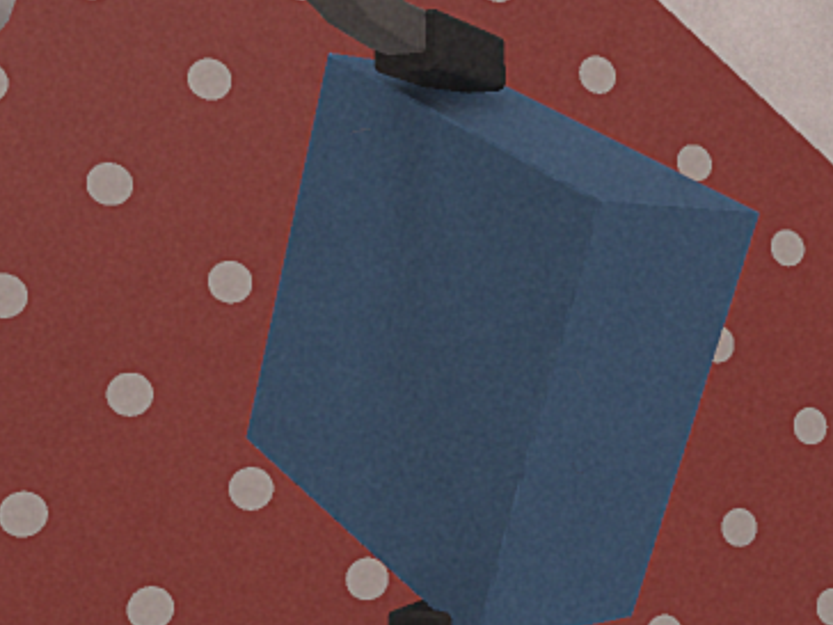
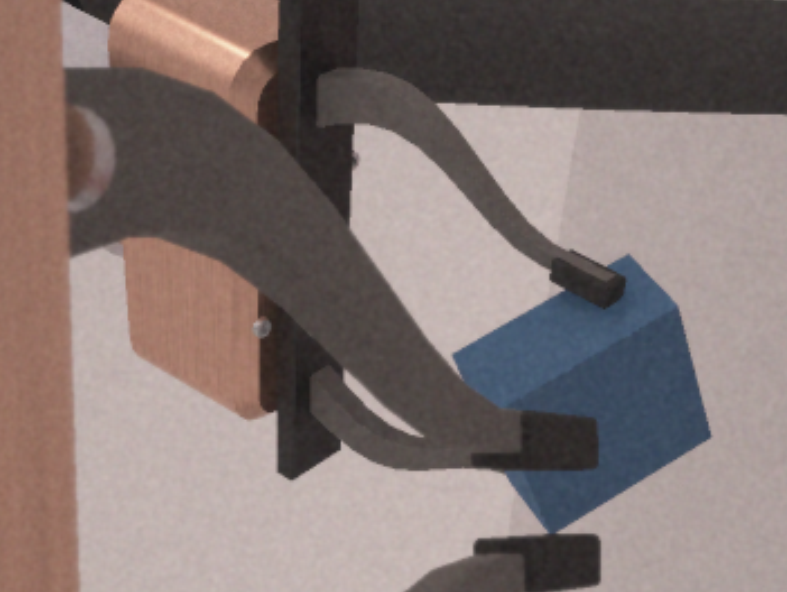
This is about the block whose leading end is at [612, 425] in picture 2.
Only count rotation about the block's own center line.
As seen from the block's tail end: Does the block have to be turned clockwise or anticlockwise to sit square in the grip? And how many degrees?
24 degrees anticlockwise

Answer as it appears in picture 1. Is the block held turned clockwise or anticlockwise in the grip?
clockwise

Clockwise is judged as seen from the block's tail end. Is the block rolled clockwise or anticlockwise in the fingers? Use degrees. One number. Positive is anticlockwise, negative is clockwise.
-24

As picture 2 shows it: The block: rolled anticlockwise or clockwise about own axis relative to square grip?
anticlockwise
